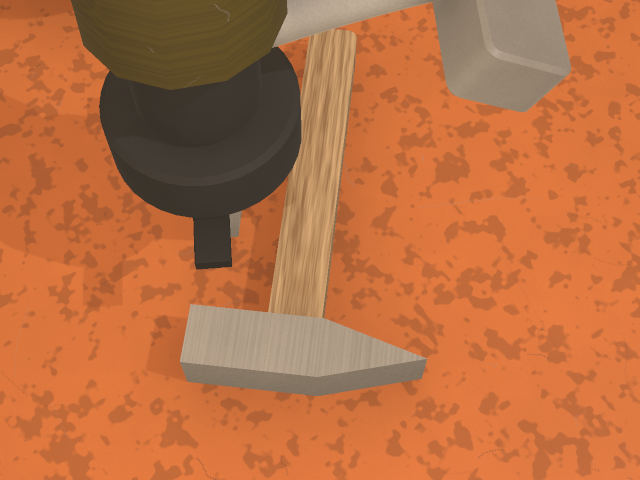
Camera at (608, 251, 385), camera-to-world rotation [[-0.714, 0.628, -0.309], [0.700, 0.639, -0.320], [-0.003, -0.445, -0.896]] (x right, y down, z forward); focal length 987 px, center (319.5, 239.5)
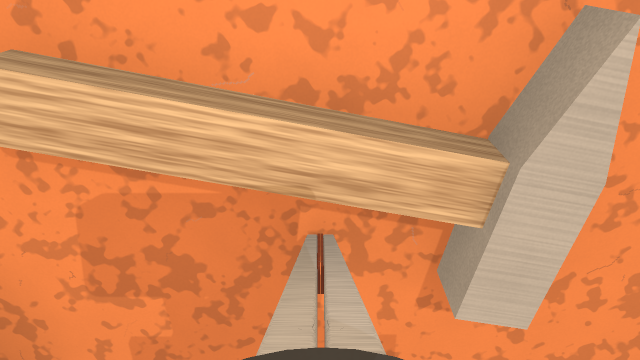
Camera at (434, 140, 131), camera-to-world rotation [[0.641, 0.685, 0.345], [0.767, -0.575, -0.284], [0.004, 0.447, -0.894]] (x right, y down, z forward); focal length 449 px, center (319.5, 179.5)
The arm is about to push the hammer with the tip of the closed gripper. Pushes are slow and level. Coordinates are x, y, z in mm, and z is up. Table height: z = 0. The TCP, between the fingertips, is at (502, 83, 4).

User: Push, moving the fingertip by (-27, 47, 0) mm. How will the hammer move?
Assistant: It slides, and turns clockwise by about 35° (seen from above).
